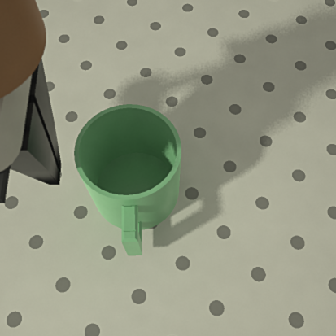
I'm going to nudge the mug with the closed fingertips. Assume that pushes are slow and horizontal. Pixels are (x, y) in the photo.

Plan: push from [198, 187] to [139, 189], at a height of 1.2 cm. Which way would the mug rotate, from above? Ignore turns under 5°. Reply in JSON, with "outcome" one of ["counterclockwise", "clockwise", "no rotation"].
{"outcome": "no rotation"}
